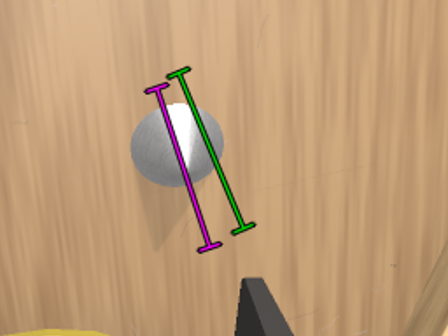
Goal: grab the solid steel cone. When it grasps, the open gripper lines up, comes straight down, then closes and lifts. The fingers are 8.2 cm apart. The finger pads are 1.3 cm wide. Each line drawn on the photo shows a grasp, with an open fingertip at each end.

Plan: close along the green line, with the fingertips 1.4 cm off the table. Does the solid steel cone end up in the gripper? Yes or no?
No
